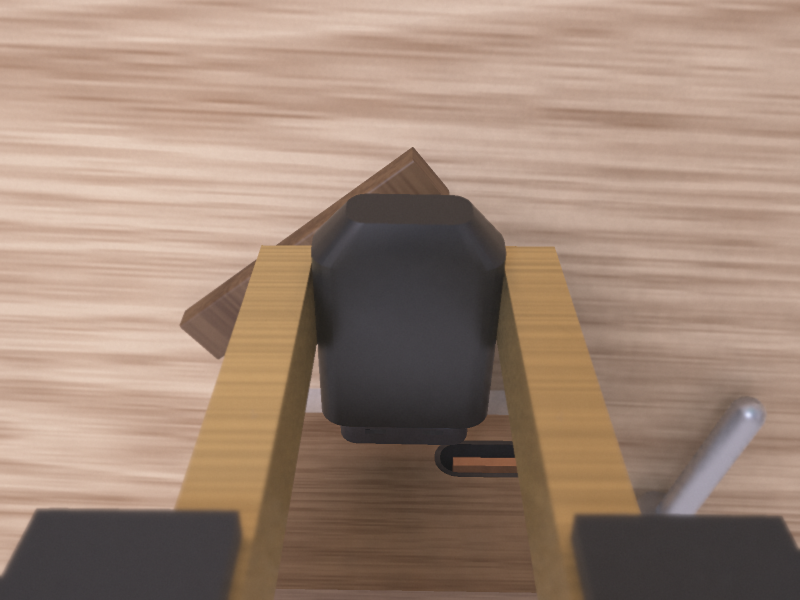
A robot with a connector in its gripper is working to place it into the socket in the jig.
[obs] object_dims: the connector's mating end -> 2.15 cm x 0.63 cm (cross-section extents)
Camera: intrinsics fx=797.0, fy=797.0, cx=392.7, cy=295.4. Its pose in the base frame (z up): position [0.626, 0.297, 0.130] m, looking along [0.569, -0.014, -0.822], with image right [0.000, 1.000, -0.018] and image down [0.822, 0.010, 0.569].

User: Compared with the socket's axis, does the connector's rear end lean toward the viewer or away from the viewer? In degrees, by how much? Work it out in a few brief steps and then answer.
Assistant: Leading end at (403, 431)
30 mm back along its center line: (407, 293)
If it were straight, that would be at (405, 285)
The difference has a component of 7.6 px toward the viewer
At about 3.83 px/mm, that's 7.6 / 3.83 = 2.0 mm
Its rear end leans asin(2.0 / 30) = 4° that way, so its leading end points away from the viewer
Answer: Toward, 4°
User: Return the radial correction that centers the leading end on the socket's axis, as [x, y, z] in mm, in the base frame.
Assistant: [0.0, 17.3, 0.1]
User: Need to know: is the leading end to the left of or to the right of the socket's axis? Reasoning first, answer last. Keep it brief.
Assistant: Leading end at (403, 431), socket at (502, 458)
Gap along the axis ≈ 6.3 mm
Pushed straight in, it lands at (403, 457)
Its miss has a component of 99.1 px to the left
Scale that way ≈ 5.74 px/mm
Offset = 99.1 / 5.74 = 17.3 mm
Answer: Left
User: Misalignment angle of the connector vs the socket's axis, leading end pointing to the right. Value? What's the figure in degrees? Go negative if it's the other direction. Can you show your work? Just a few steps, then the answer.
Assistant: Leading end at (403, 431)
30 mm back along its center line: (407, 293)
If it were straight, that would be at (405, 285)
The difference has a component of 3.1 px to the right
At about 6.73 px/mm, that's 3.1 / 6.73 = 0.5 mm
Its rear end leans asin(0.5 / 30) = 1° that way, so its leading end points to the left
Answer: -1
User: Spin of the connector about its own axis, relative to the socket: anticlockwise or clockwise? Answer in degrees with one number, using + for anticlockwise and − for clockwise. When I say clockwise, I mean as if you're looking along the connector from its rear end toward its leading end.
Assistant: 0
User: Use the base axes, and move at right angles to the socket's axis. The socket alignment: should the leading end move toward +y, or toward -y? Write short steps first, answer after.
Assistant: Move to the right ≈ 17.3 mm, along [0.00, 1.00, 0.09]
Move away from the viewer ≈ 1.5 mm, along [0.00, 0.09, -1.00]
y: 17.3 × 1.0 + 1.5 × 0.09 = 17.4 mm
Answer: +y
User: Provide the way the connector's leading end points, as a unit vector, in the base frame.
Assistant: [1.00, -0.01, -0.07]
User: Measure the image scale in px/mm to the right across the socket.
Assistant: 5.8
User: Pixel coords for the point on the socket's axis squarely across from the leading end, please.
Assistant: (505, 432)
